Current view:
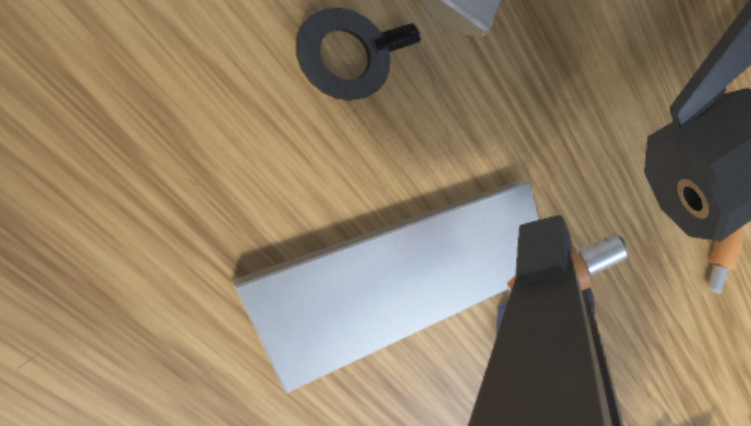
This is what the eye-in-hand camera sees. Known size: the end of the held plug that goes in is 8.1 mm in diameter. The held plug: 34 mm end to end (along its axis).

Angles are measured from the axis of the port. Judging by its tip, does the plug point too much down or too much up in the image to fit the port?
down

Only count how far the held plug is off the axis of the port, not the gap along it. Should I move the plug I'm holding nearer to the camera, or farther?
I should move it farther.

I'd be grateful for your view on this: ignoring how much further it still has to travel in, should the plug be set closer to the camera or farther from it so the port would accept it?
farther
